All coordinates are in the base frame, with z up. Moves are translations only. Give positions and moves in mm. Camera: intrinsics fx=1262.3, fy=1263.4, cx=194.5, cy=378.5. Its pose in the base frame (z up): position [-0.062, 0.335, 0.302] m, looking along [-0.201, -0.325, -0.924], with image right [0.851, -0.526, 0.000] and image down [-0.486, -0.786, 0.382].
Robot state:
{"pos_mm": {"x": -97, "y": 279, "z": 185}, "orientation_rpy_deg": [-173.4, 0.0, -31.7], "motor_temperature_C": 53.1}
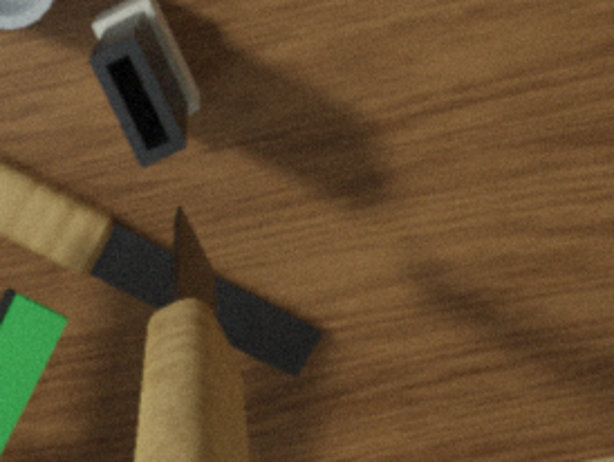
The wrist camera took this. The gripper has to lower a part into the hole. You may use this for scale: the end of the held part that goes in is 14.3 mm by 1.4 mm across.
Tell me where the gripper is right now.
{"x": -97, "y": 279, "z": 185}
